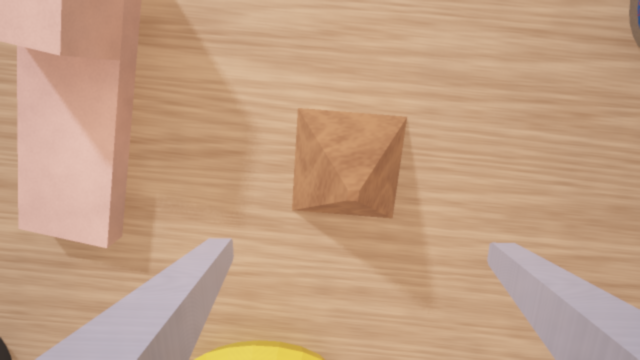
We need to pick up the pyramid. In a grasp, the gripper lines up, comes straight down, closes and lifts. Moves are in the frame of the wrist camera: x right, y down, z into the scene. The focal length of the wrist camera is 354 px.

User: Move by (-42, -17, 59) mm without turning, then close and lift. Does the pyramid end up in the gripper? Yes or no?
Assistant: No

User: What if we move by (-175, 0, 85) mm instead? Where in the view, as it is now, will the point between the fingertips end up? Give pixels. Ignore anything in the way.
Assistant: (26, 219)

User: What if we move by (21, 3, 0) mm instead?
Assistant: (427, 258)
